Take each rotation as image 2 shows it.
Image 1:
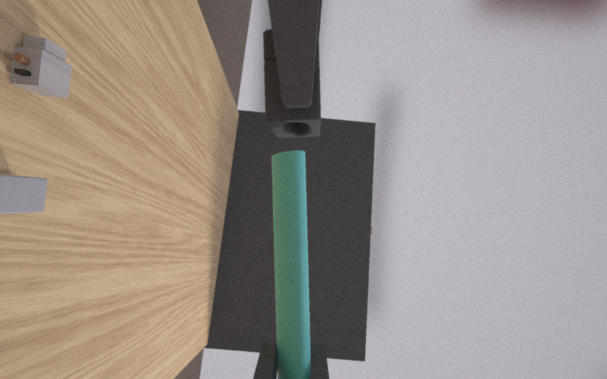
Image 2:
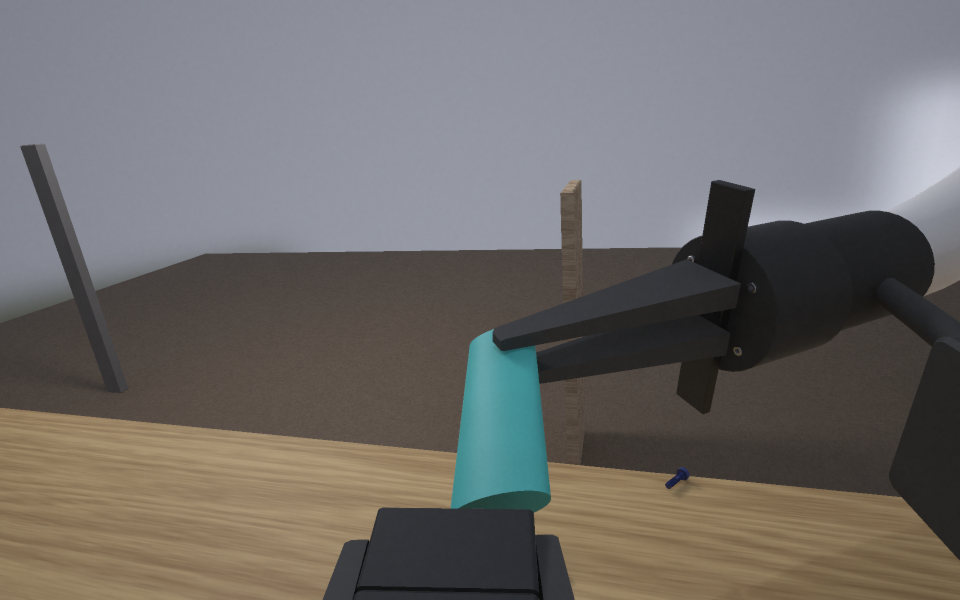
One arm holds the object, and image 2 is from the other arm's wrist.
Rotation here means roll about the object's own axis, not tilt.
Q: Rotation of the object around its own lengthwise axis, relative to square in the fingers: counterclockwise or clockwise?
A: counterclockwise
